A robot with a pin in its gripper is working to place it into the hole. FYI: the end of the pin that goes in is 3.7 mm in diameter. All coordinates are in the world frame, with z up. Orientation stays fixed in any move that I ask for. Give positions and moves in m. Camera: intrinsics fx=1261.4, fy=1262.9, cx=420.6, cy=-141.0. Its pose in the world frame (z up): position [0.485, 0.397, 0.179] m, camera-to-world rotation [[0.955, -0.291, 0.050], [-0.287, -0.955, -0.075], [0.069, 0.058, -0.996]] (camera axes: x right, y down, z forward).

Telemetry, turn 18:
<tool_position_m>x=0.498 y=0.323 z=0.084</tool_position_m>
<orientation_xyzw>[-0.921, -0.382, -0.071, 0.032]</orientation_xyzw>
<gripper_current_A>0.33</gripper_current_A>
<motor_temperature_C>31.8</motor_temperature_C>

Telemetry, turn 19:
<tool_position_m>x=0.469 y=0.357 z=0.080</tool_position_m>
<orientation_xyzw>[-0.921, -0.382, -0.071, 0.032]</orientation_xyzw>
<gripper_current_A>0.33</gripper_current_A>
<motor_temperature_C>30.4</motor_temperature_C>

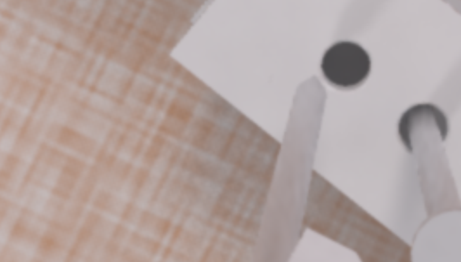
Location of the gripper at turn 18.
x=0.498 y=0.323 z=0.084

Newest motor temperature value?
30.4 C

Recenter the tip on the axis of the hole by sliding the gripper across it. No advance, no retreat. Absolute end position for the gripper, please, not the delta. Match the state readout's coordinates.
x=0.473 y=0.356 z=0.080
